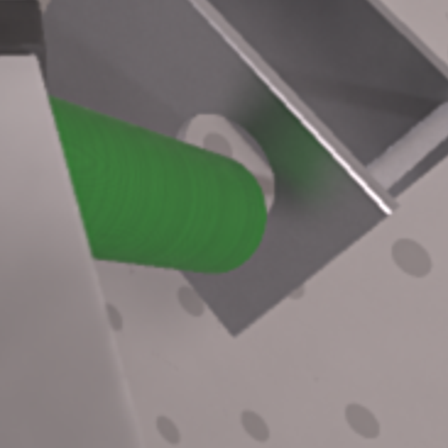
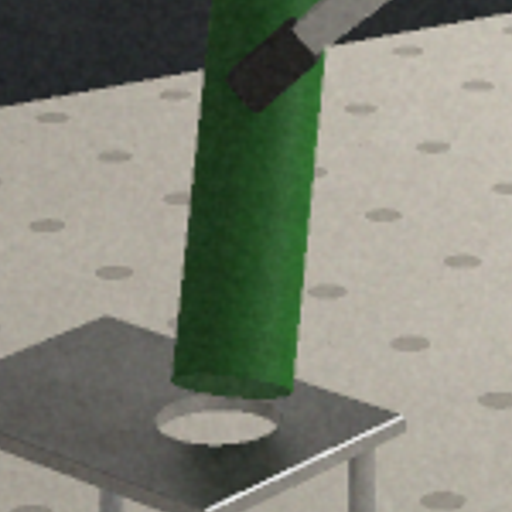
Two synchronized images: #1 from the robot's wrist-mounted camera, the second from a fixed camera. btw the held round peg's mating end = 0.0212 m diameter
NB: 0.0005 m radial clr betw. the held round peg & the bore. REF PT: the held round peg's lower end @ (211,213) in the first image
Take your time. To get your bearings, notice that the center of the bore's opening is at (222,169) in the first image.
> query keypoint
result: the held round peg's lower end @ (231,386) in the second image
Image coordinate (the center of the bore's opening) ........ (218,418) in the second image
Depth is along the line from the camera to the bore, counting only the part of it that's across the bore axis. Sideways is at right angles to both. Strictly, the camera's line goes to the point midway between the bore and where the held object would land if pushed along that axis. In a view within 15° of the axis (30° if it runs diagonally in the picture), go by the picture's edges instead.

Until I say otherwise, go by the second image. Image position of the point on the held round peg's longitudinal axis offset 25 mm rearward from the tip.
(246,246)

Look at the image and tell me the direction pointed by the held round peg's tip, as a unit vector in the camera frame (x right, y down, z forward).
[-0.10, 0.96, -0.25]

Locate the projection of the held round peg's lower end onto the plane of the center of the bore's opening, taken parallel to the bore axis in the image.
(232,429)

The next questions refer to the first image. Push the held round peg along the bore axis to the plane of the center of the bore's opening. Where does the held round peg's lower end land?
(236,194)

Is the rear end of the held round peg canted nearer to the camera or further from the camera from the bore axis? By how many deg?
nearer, 28°

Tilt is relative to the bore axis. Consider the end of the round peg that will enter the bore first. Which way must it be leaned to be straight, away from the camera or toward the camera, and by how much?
Toward the camera, 28°

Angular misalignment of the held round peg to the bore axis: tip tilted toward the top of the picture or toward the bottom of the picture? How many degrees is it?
down, 20°

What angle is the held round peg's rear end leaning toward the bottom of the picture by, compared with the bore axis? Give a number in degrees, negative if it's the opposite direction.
-20
